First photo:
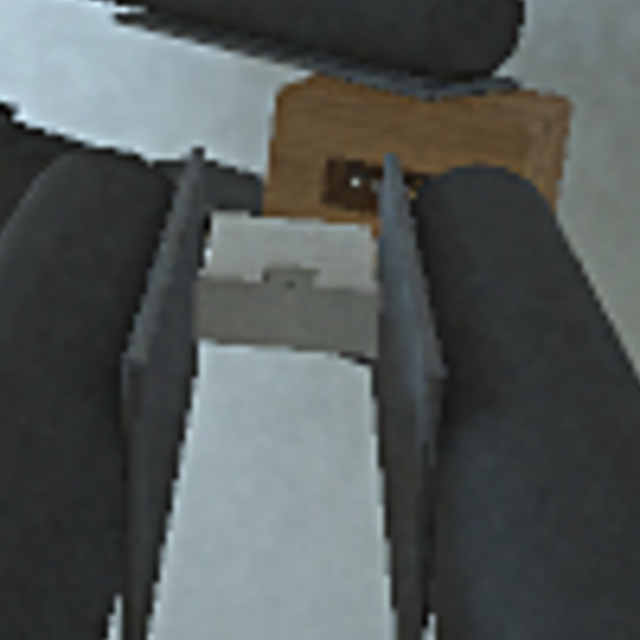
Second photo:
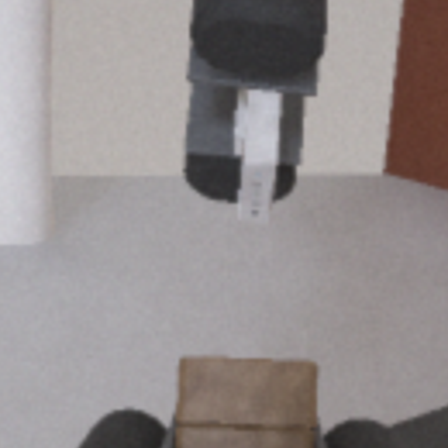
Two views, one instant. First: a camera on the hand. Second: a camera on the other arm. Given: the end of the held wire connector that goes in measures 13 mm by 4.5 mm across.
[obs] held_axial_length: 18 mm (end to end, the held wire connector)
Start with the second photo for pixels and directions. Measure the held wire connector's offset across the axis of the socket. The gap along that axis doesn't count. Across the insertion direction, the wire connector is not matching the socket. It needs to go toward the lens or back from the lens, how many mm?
Back from the lens, 2 mm.
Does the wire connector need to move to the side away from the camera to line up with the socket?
Yes
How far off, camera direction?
2 mm too close to the camera.
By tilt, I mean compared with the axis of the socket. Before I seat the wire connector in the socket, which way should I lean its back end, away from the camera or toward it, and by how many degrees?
Toward the camera, by 18 degrees.
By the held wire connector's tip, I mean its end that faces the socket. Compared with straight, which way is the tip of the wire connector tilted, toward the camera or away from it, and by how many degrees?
Toward the camera, 18°
